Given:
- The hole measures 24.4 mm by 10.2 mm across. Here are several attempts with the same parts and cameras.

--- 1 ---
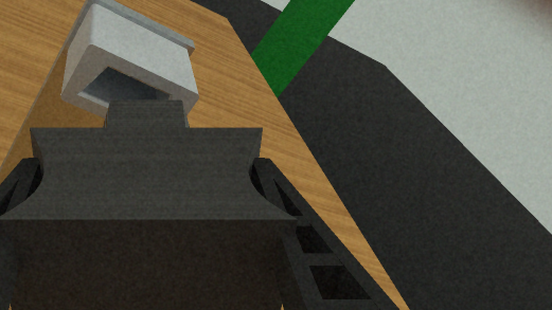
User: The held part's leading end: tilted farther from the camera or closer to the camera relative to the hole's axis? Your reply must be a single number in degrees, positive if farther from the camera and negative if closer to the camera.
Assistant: 4
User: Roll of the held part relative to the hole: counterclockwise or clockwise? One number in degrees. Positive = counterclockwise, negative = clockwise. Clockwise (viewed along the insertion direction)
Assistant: 29
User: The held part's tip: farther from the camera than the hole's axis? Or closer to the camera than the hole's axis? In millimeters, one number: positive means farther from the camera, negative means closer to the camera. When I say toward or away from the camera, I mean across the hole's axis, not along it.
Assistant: 2.5
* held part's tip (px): [146, 115]
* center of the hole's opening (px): [130, 97]
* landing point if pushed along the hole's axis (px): [145, 104]

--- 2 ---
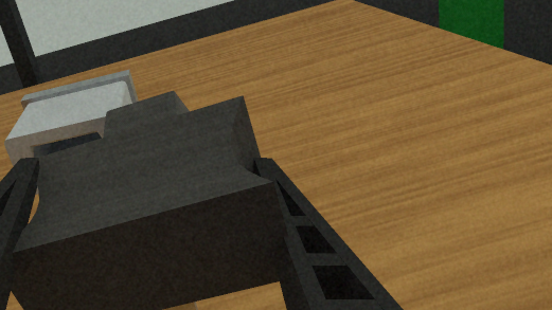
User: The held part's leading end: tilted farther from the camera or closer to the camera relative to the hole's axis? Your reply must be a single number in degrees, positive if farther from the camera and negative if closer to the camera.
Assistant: -6
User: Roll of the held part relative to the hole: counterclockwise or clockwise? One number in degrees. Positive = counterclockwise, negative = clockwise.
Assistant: 5
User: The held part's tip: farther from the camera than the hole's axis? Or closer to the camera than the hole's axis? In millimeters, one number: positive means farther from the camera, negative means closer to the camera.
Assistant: -17.8
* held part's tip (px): [146, 115]
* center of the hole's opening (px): [70, 156]
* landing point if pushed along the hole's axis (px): [146, 112]

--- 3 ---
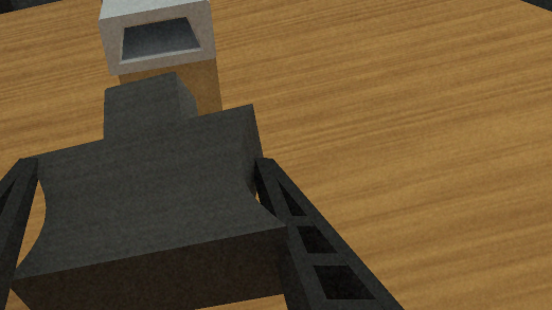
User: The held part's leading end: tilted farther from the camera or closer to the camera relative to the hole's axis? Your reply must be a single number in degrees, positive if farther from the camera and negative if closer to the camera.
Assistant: -13
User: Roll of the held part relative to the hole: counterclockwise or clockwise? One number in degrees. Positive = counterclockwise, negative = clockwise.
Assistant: 6
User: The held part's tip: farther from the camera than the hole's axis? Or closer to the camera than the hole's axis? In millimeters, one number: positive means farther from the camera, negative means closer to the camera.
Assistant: 3.4
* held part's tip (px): [145, 93]
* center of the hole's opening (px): [157, 39]
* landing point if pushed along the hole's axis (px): [145, 50]

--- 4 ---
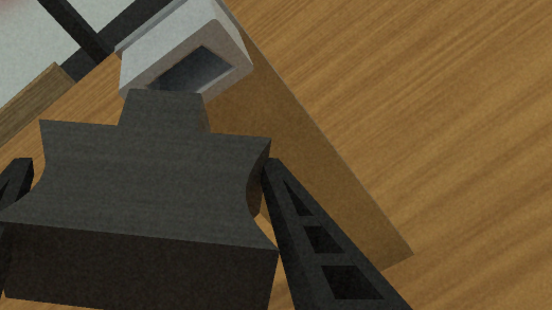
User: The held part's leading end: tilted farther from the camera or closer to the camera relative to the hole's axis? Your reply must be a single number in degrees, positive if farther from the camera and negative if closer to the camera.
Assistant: -5
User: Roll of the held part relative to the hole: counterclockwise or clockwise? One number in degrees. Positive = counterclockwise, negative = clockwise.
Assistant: -39
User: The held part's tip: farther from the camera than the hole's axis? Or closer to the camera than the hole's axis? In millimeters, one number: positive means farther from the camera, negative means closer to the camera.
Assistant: 2.4
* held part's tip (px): [165, 106]
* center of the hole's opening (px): [185, 80]
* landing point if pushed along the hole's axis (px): [164, 90]
